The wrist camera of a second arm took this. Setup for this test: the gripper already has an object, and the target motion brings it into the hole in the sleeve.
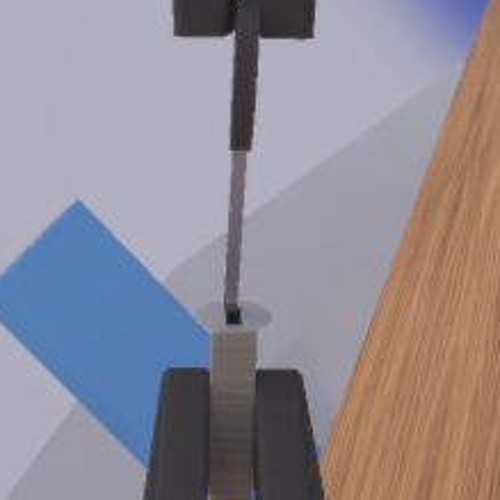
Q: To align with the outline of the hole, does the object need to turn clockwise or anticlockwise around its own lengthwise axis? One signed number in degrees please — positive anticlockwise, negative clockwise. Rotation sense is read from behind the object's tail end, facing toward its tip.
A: 1
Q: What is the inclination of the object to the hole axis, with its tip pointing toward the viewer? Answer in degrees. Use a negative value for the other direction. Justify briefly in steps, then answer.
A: If it were straight, the object would be seen about 66° from end-on
It's seen about 61° from end-on
Its tail end leans 66 - 61 = 5° toward the viewer, so its tip points away from the viewer
Answer: -5
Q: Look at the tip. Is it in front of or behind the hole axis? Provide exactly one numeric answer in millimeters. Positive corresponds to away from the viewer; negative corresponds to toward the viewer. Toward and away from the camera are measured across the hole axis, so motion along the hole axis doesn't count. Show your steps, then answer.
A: Tip at (229, 308), hole at (233, 316)
Gap along the axis ≈ 0.7 mm
Pushed straight in, it lands at (229, 311)
Its miss has a component of 4.2 px away from the viewer
Scale that way ≈ 2.36 px/mm
Offset = 4.2 / 2.36 = 1.8 mm
Answer: 1.8
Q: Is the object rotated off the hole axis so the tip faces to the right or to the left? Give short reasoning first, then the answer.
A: Tip at (229, 308)
50 mm back along its center line: (246, 28)
If it were straight, that would be at (236, 24)
The difference has a component of 10.5 px to the right
At about 6.13 px/mm, that's 10.5 / 6.13 = 1.7 mm
Its tail end leans asin(1.7 / 50) = 2° that way, so its tip points to the left
Answer: Left
